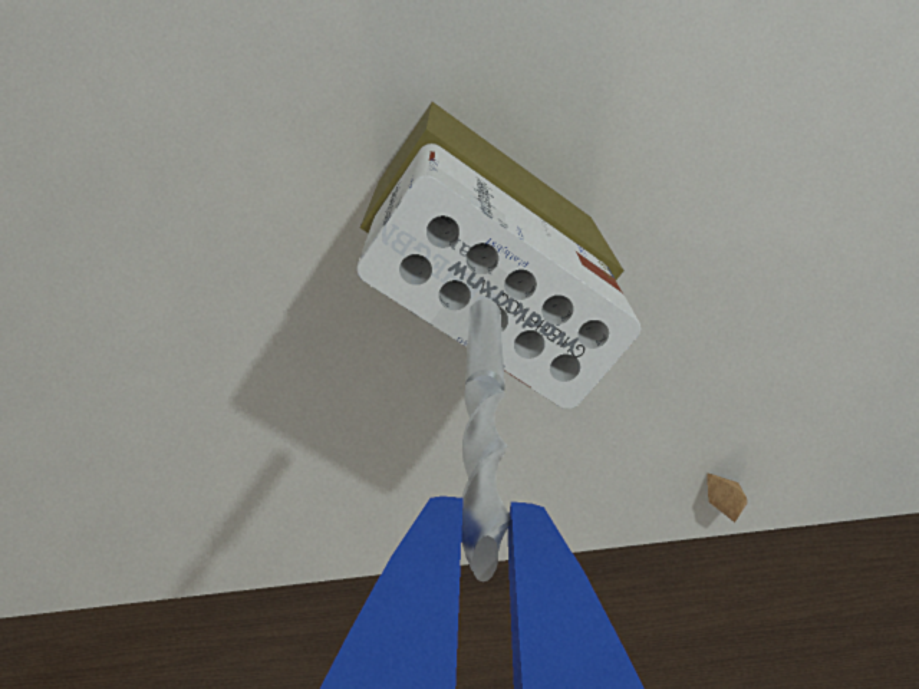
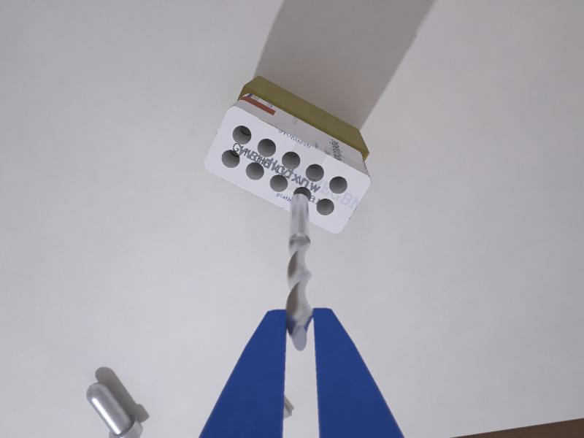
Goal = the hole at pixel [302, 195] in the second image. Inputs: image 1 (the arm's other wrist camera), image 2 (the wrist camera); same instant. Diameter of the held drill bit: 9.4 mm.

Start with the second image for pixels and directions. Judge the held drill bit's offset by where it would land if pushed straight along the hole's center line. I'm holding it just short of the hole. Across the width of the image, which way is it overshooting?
To the left.
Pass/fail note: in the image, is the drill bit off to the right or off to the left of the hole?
Off to the left
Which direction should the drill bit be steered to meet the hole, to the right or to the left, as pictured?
It should be steered to the right.
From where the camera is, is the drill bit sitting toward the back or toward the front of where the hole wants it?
front
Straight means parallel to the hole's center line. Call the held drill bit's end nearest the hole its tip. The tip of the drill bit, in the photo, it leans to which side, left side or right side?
left
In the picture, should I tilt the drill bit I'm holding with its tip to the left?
No
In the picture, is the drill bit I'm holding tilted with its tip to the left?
Yes
